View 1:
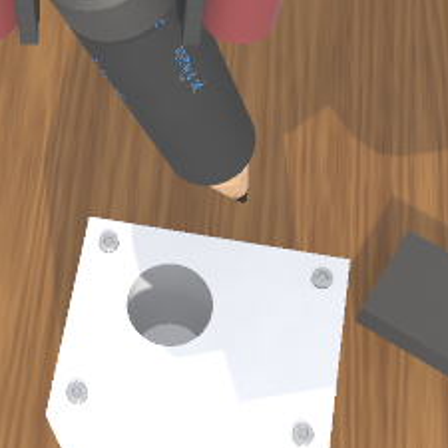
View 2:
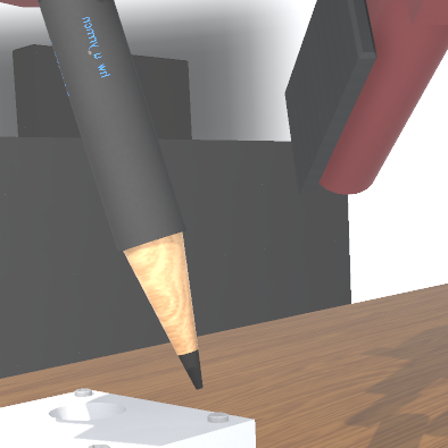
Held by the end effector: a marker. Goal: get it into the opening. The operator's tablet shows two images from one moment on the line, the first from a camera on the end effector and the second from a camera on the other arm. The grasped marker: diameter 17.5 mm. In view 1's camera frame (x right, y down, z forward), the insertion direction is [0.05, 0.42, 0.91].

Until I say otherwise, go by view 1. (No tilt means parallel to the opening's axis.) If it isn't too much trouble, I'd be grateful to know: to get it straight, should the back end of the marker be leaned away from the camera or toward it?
Away
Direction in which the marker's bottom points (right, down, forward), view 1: [0.28, 0.30, 0.91]
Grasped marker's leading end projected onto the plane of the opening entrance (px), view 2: [200, 398]

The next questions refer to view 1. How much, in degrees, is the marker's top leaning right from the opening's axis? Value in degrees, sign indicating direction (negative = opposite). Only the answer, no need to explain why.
-12.6

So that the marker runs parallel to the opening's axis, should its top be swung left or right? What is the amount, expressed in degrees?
Right, 12.6°
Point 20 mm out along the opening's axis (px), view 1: [169, 272]

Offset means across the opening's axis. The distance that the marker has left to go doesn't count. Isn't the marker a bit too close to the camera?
No

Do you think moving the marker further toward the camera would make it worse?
No
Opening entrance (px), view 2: [87, 411]
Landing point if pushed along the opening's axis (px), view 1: [242, 203]
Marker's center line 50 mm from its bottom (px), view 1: [196, 118]
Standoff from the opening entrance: 2.4 mm
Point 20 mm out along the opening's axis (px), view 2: [82, 327]
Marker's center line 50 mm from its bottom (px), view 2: [137, 193]
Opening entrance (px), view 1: [169, 304]
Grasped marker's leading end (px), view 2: [199, 388]
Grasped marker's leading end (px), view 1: [242, 199]
